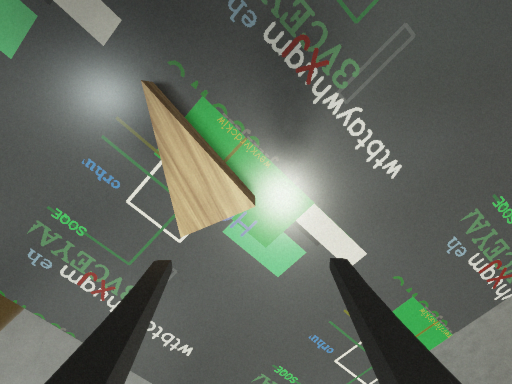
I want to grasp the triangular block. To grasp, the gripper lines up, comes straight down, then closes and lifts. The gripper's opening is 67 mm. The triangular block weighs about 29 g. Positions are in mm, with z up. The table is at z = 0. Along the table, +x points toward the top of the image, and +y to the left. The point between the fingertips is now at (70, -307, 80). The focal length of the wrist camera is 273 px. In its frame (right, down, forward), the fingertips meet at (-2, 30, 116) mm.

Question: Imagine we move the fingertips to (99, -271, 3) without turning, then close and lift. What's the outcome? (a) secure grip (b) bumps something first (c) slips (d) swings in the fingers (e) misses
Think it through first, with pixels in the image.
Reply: Open fingertips: (142, 157) and (245, 157)
Their height above the table: 3 mm
Way in: clear.
The fingers overlap it by 16 mm from their tips.
Width at the pads: 34 mm
Once gripped, the pads press on it about 15° from head-on.
Weight: about 29 g
Center of mass: (197, 175), 11 mm horizontally from the middle of where it's gripped
The pads can hold that.
Answer: a

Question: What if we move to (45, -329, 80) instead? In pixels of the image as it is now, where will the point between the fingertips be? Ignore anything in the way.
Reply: (298, 309)

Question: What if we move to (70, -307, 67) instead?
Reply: (251, 247)

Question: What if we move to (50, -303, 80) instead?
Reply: (241, 300)

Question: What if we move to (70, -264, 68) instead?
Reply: (157, 249)

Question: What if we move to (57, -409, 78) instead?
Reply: (476, 282)

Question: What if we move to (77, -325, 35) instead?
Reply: (281, 206)

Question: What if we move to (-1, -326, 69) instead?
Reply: (286, 362)

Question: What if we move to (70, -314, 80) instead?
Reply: (266, 263)
